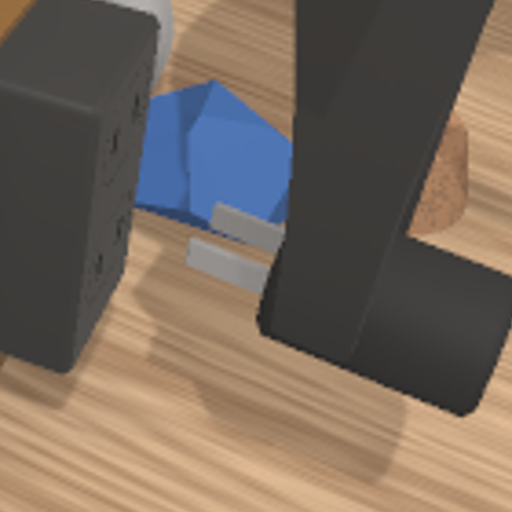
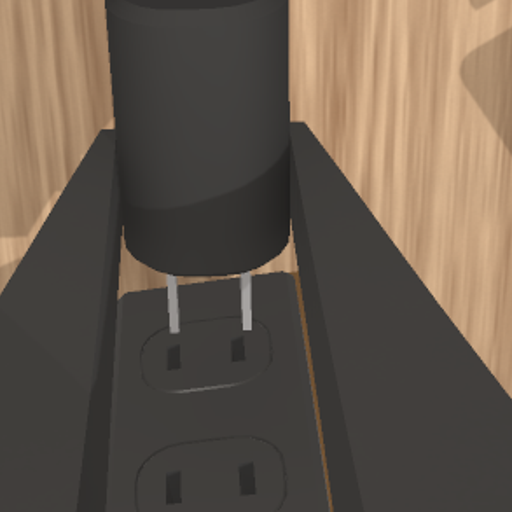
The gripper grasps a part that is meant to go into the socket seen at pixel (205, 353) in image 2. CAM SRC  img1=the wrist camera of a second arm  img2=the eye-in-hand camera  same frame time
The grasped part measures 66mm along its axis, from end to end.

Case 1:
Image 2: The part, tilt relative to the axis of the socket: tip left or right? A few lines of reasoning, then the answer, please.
Tip at (210, 321)
50 mm back along its center line: (199, 69)
If it were straight, that would be at (160, 72)
The difference has a component of 38.4 px right
At about 6.3 px/mm, that's 38.4 / 6.3 = 6.1 mm
Its tail end leans asin(6.1 / 50) = 7° that way, so its tip points left
Answer: left

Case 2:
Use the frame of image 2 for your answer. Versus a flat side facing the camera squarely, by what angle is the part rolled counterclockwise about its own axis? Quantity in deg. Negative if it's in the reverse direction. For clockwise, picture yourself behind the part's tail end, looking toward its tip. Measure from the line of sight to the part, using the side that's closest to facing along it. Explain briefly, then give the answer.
Across its tip, its midline runs from (170, 322) to (250, 320)
Square to the camera, that would run from (170, 322) to (250, 320)
So it's rolled about 0°
Answer: 0

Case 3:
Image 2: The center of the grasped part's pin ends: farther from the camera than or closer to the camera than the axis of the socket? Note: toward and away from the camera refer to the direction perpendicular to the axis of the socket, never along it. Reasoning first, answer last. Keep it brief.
Image 2: tip at (210, 321), socket at (205, 353)
Image 1: tip at (200, 232), socket at (109, 247)
Let g be the gap along the axis, d the offset away from image 2's camera, and s the offset to the right in image 2
s ≈ 2.0 mm
In image 2 it looks 5.1 mm out along the axis: 0.78 g + 0.63 d = 5.1
In image 1 it looks 16.8 mm out along the axis: 0.98 g + 0.14 d - 0.12 s = 16.8
Solving: g = 19.7 mm, d = -16.3 mm
Answer: closer

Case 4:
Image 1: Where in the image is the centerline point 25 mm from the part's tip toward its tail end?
(312, 277)

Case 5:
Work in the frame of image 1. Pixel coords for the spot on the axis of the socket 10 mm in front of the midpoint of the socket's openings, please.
(152, 261)

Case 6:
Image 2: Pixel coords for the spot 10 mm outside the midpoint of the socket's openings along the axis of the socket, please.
(197, 312)

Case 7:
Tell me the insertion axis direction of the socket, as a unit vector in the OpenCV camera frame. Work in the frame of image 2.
[0.18, 0.88, 0.43]

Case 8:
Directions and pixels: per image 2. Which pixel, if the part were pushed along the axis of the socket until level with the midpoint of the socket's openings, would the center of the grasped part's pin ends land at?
(227, 406)

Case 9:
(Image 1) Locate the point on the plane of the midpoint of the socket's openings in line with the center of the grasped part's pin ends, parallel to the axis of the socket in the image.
(110, 203)
